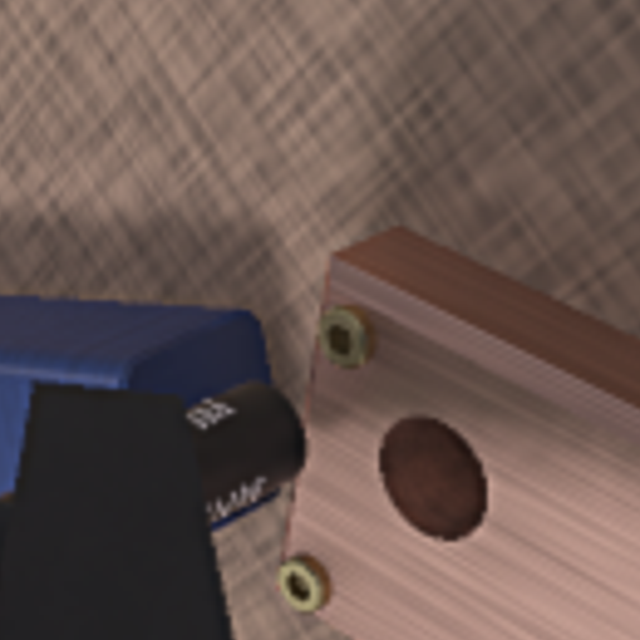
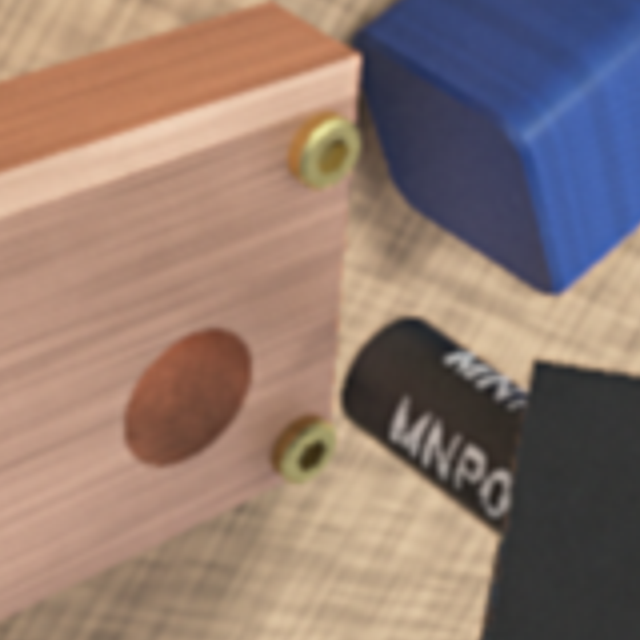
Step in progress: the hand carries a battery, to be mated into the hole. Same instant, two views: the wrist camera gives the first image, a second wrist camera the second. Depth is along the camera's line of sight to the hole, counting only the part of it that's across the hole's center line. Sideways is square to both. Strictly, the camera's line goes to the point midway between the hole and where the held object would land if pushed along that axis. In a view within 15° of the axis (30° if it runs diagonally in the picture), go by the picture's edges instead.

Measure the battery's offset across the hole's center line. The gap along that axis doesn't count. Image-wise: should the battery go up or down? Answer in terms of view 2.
Down
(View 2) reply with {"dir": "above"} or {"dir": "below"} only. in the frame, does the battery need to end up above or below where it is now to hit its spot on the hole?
{"dir": "below"}
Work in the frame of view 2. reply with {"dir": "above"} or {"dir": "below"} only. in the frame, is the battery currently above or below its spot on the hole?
{"dir": "above"}
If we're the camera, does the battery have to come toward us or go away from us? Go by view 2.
toward us
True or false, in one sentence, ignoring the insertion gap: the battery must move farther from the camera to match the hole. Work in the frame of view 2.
False, it must not move farther from the camera.
